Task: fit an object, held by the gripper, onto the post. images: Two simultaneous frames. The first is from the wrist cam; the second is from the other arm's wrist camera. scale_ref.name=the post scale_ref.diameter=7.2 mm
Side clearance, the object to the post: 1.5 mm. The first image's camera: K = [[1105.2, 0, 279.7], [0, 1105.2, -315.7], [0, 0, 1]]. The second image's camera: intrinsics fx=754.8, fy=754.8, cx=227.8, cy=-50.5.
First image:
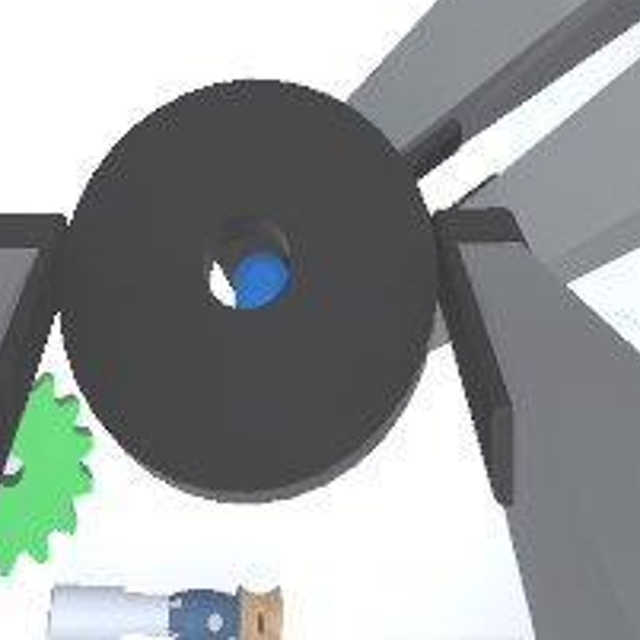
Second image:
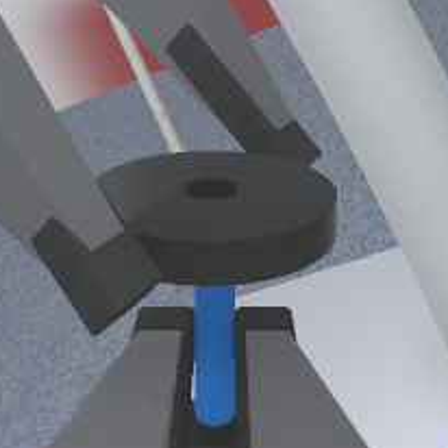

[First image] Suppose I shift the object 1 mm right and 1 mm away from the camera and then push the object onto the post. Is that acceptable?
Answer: No. Tilt the object's rear end 4.7° right and 2.4° away from the camera, pivoting on its leading end. Then make that move, and guide it straight on.
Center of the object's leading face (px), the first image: (252, 280)
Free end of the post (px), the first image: (261, 278)
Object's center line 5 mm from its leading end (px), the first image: (248, 266)
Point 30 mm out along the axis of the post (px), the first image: (259, 171)
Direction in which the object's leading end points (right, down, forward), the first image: [0.08, 0.71, 0.70]
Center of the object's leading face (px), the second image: (211, 227)
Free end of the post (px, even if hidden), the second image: (214, 248)
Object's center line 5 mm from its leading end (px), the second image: (211, 199)
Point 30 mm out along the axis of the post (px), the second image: (213, 85)
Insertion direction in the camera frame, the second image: [0.00, 0.99, 0.13]
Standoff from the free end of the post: 3 mm
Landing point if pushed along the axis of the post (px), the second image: (211, 244)
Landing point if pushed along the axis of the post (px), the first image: (252, 289)
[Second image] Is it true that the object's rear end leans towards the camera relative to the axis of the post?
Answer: No
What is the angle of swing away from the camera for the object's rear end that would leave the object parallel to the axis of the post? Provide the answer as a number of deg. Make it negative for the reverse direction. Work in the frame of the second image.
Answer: -5.3
